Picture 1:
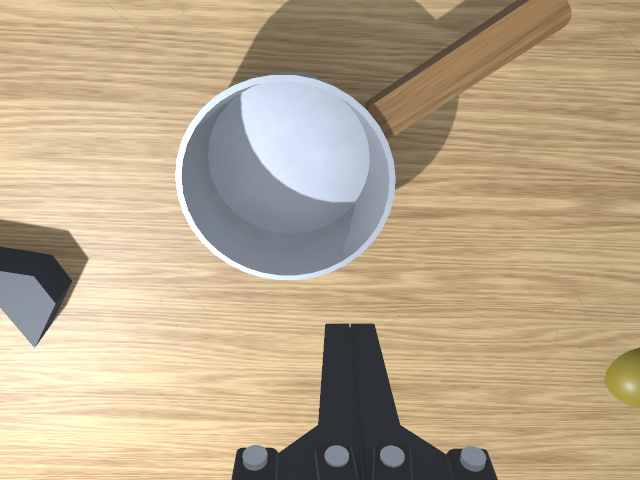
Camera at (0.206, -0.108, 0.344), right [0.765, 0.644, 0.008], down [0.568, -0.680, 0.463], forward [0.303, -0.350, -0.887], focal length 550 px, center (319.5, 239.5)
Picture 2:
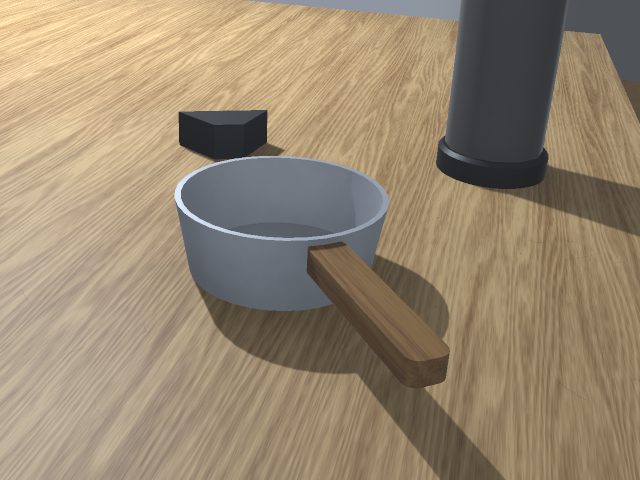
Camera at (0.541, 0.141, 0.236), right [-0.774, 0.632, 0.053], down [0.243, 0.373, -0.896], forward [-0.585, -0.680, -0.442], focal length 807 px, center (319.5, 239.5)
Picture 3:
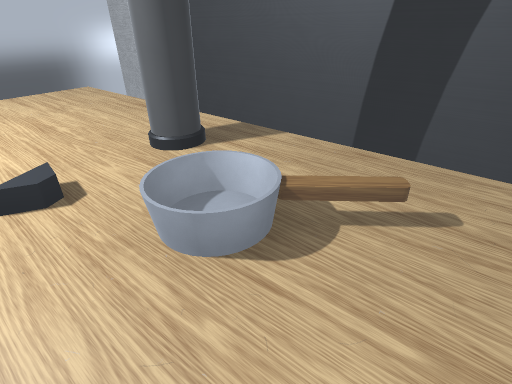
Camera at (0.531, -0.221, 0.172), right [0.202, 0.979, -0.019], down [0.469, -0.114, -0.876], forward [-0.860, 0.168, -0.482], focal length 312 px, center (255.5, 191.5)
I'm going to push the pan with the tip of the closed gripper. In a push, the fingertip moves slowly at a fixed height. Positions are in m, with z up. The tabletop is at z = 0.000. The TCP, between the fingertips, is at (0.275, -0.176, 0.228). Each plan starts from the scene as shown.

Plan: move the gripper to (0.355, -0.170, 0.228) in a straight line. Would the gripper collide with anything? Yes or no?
No

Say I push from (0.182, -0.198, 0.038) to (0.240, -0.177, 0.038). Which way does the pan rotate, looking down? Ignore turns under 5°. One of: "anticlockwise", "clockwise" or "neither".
clockwise

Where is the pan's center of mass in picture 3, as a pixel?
(223, 204)
